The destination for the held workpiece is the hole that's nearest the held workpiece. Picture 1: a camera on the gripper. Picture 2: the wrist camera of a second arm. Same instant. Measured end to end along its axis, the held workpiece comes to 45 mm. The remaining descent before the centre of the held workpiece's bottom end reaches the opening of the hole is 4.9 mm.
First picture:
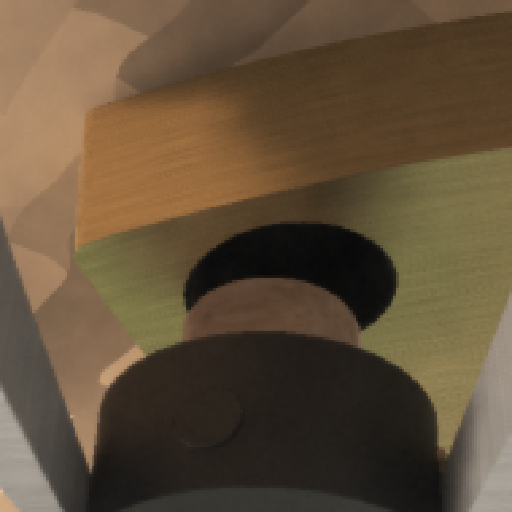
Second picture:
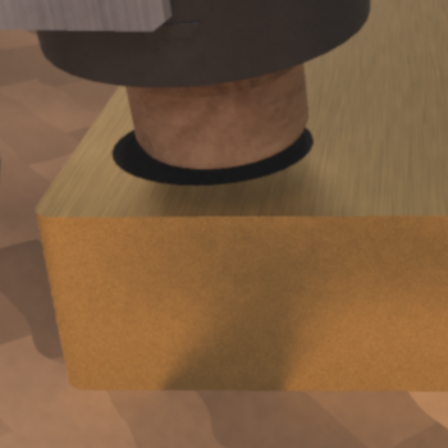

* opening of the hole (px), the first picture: [291, 293]
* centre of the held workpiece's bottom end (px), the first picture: [271, 330]
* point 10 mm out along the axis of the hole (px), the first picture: [296, 338]
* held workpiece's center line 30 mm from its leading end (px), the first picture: [266, 481]
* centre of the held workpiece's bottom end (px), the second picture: [223, 128]
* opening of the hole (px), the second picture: [213, 144]
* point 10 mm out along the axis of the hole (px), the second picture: [208, 92]
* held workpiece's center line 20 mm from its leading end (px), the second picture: [207, 21]
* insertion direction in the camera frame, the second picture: [0.02, 0.86, 0.51]
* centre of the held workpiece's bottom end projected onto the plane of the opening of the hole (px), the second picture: [225, 154]
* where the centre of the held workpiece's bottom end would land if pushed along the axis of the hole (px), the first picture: [269, 308]

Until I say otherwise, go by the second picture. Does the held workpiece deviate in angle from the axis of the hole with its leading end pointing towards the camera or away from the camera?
away

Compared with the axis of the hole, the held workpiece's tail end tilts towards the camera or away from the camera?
towards

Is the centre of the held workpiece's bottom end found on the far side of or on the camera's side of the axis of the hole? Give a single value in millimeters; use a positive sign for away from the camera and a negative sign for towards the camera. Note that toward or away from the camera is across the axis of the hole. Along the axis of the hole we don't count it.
-5

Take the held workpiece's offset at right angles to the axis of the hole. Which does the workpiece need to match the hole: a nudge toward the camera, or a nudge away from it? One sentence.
It needs a nudge away from the camera.

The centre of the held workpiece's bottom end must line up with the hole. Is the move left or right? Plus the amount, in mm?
left, 2 mm

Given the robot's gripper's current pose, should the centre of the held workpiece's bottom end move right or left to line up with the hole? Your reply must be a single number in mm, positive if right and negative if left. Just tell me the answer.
-2

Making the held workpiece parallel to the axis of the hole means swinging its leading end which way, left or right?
left
